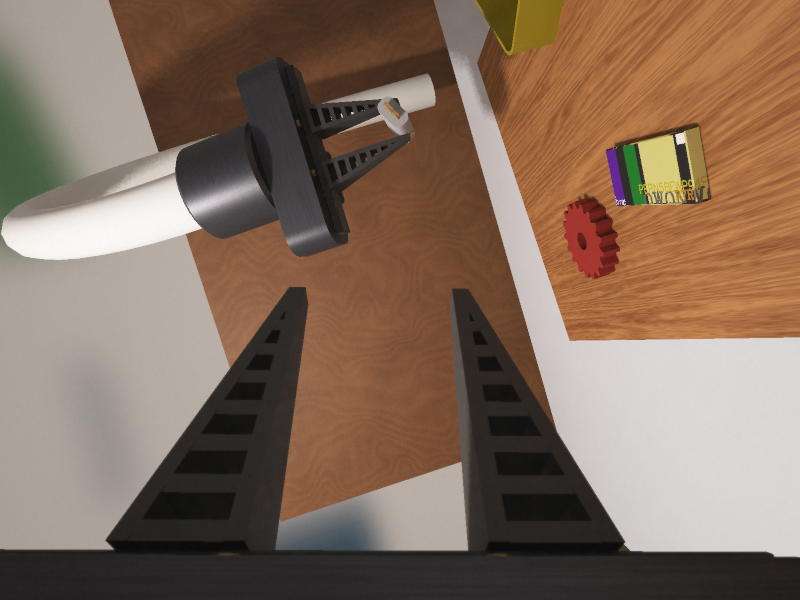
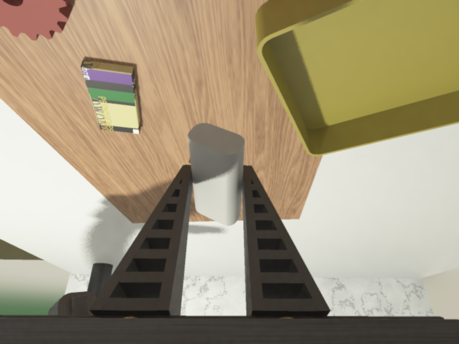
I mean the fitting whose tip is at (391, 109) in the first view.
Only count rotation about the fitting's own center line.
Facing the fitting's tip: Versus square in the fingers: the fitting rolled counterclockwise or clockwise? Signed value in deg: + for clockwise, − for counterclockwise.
-28.5
